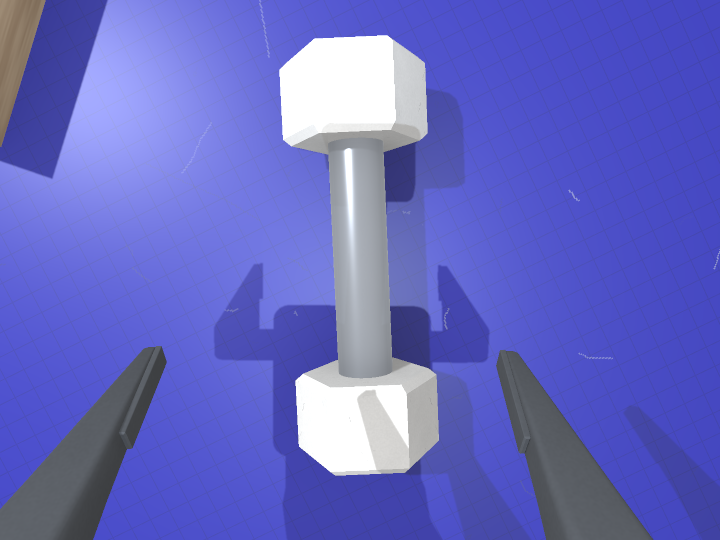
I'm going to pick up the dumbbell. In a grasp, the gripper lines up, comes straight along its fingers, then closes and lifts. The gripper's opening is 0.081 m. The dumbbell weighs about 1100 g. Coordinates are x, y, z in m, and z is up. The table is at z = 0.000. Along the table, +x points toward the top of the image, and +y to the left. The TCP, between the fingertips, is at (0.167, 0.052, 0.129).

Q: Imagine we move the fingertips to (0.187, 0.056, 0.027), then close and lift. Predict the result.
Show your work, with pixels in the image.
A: Open fingertips: (241, 257) and (425, 259)
Their height above the table: 0.027 m
Way in: clear.
The fingers overlap it by 0.016 m from their tips.
Width at the pads: 0.024 m
Once gripped, the pads press on it head-on.
Weight: about 1100 g
Center of mass: (360, 258)
The pads can hold that.
Answer: It's held firmly, and lifts cleanly.

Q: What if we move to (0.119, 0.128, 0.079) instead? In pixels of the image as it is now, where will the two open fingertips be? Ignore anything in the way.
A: (1, 459) and (235, 462)

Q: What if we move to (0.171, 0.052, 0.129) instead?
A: (164, 336) and (497, 339)

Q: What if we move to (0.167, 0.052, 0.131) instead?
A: (162, 355) and (499, 358)

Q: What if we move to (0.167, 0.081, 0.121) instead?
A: (64, 346) and (376, 350)
